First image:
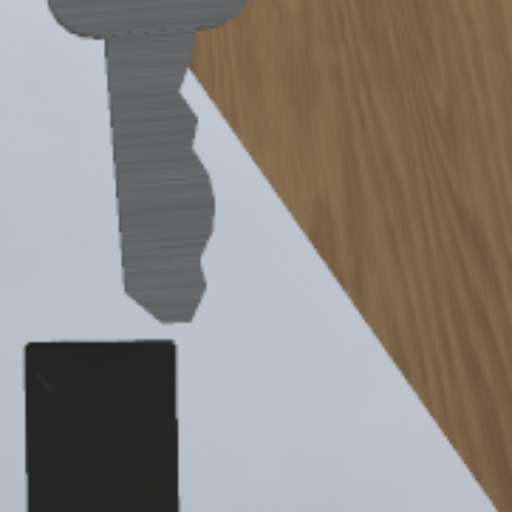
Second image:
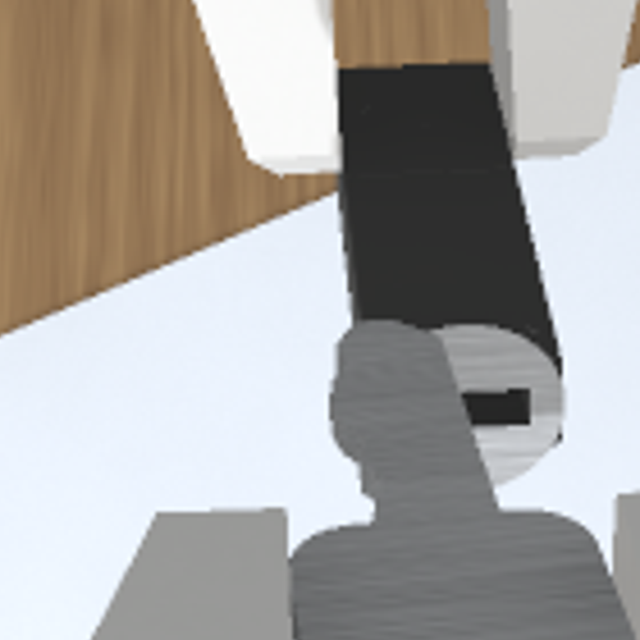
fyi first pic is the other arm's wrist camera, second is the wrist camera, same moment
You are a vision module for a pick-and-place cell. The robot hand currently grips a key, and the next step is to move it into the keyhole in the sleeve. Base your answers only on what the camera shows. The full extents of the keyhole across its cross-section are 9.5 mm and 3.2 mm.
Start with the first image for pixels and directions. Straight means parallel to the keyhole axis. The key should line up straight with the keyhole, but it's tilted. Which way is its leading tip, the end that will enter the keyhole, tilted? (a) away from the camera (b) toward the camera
a

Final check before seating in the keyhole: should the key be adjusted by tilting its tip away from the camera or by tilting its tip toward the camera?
It should be adjusted by tilting its tip 6° toward the camera.

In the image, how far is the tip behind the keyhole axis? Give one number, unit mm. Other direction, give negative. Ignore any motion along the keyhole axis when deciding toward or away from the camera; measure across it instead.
-7.4

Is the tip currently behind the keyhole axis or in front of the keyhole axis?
in front

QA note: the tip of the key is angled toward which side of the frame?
Right

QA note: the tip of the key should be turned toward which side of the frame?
Left
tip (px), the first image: (175, 321)
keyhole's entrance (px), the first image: (98, 341)
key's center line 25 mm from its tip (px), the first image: (153, 46)
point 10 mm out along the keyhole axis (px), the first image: (96, 237)
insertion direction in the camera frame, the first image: [0.02, 1.00, -0.01]
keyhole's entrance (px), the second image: (464, 409)
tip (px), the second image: (372, 336)
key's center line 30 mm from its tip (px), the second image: (442, 575)
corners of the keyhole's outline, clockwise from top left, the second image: (398, 395), (530, 388), (529, 424), (399, 431)
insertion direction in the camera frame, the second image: [-0.05, -0.44, 0.90]
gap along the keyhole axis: 1.7 mm
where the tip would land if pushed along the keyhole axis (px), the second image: (370, 322)
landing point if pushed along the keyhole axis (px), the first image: (175, 340)
